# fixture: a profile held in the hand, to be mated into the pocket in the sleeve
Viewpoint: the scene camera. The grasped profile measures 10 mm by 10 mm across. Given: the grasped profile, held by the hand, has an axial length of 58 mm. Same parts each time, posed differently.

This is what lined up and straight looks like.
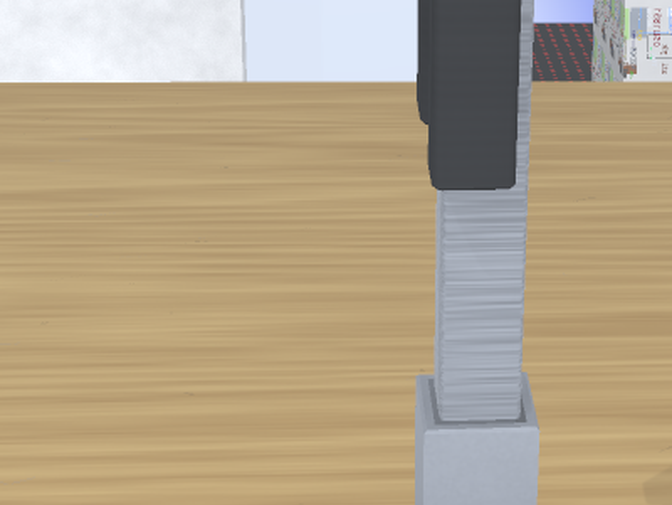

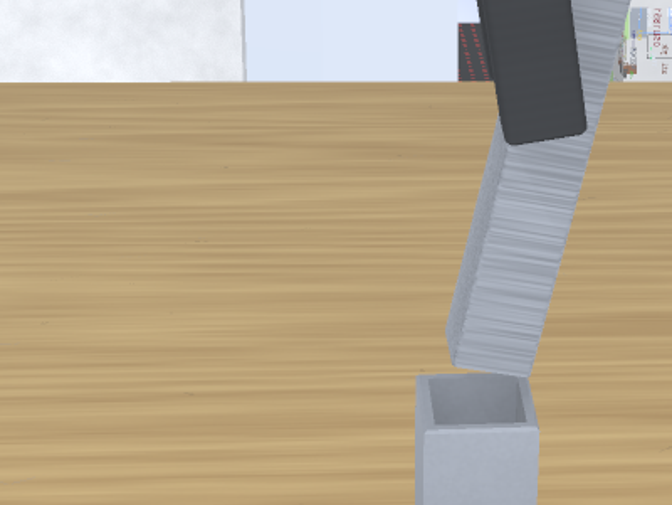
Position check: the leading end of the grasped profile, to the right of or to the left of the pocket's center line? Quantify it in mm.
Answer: right, 1 mm
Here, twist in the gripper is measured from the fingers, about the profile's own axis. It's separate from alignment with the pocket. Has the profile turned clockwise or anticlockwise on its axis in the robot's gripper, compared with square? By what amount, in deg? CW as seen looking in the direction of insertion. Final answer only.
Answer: anticlockwise, 0.8°
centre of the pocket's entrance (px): x=476, y=400

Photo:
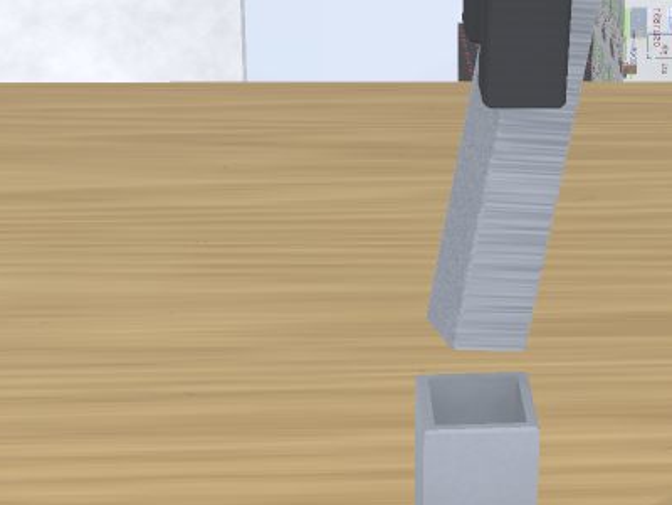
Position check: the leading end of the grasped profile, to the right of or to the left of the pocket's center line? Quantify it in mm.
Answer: 0 mm
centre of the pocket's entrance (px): x=476, y=400

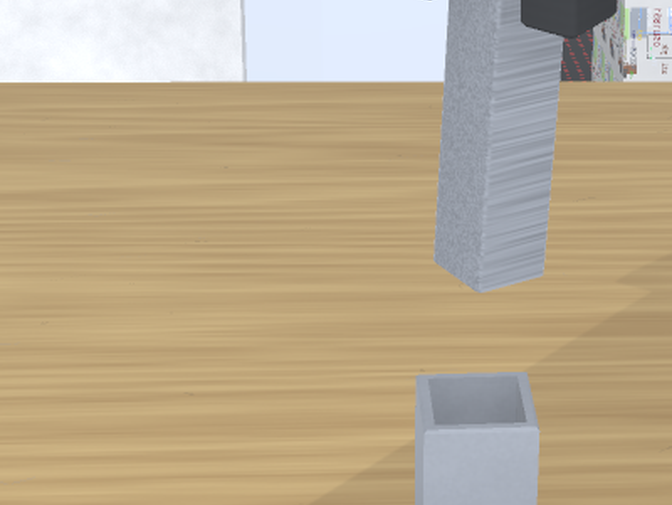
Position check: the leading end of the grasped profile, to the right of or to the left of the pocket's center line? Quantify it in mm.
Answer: right, 1 mm
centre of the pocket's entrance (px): x=476, y=400

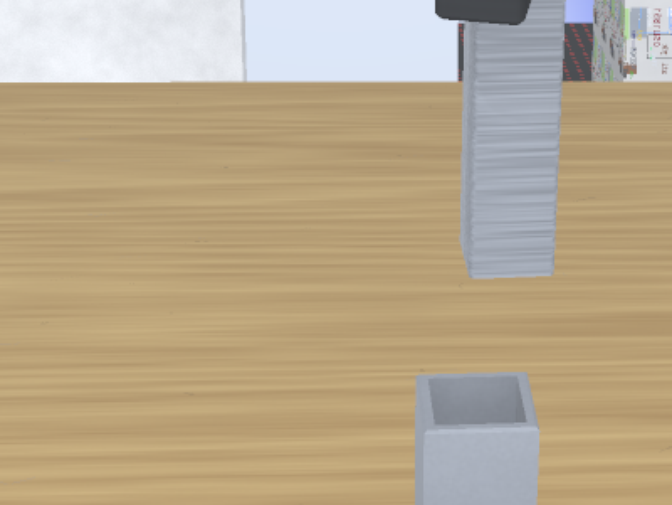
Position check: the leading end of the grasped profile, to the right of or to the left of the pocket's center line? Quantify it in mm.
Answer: right, 3 mm
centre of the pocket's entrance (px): x=476, y=400

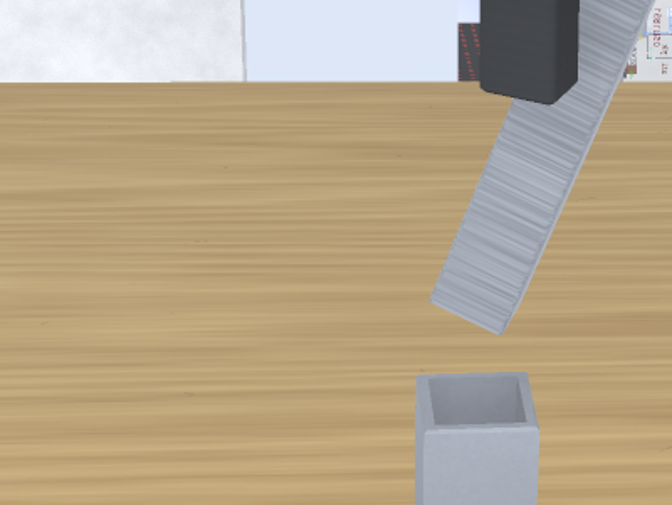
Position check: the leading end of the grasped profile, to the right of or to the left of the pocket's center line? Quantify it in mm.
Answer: 0 mm
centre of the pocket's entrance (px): x=476, y=400

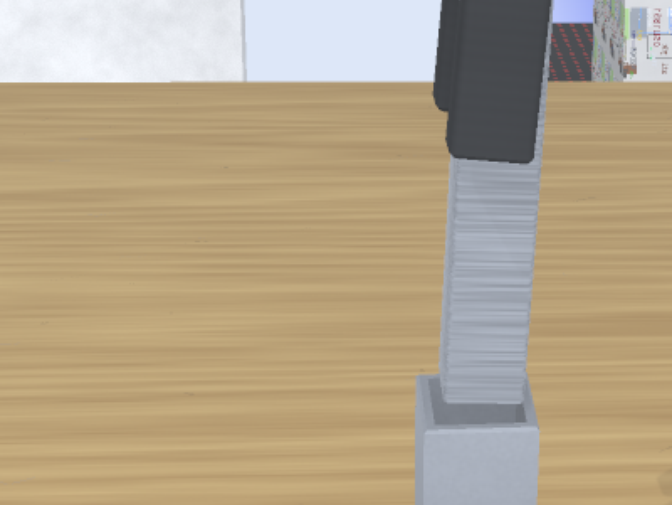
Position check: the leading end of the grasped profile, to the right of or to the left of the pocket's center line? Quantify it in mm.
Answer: 0 mm
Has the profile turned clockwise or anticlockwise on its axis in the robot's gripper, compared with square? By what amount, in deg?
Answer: clockwise, 0.1°
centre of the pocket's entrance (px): x=476, y=400

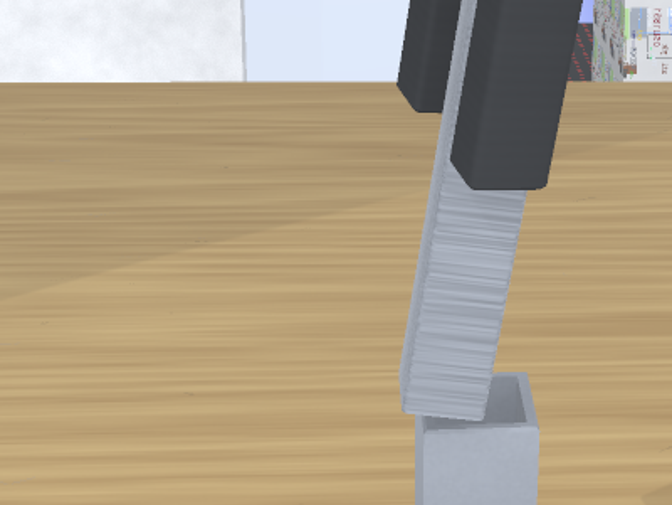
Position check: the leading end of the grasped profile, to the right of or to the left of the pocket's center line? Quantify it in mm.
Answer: left, 4 mm
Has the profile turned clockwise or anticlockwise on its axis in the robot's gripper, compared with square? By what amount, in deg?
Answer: clockwise, 16.0°
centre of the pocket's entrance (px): x=476, y=400
